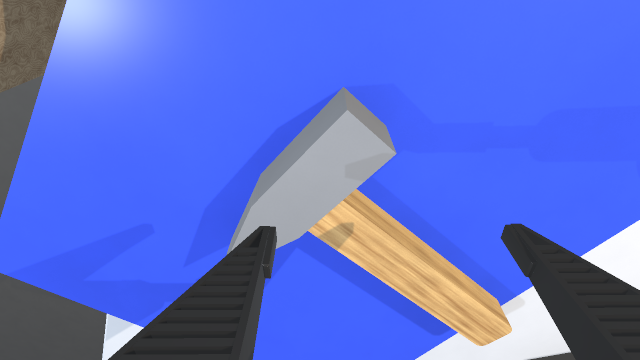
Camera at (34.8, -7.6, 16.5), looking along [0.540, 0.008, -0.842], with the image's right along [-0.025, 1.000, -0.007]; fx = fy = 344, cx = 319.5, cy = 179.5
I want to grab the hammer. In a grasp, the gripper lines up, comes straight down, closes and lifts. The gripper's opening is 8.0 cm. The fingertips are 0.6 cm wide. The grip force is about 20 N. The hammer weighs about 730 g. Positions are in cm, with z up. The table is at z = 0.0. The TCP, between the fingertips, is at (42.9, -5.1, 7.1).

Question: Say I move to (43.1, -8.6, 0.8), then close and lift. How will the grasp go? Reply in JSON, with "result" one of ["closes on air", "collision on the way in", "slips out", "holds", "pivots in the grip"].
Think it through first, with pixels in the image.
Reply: Open fingertips: (222, 152) and (377, 150)
Their height above the table: 0.8 cm
Way in: clear.
The fingers overlap it by 2.3 cm from their tips.
Width at the pads: 4.0 cm
Once gripped, the pads press on it about 30° from head-on.
Weight: about 730 g
Center of mass: (313, 191), 2.1 cm horizontally from the middle of where it's gripped
That's more twist than the pads can resist.
Answer: {"result": "pivots in the grip"}
